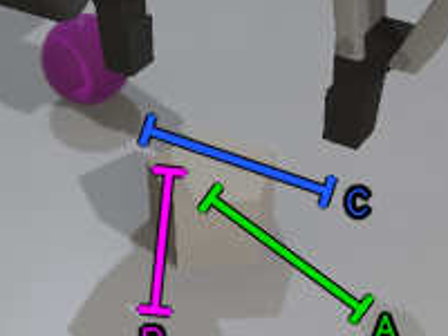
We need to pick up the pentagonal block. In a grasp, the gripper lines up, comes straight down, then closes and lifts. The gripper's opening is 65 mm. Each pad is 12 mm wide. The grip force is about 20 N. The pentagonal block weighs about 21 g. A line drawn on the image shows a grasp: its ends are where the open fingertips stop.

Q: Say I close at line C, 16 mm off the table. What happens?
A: It's held firmly, and lifts cleanly.
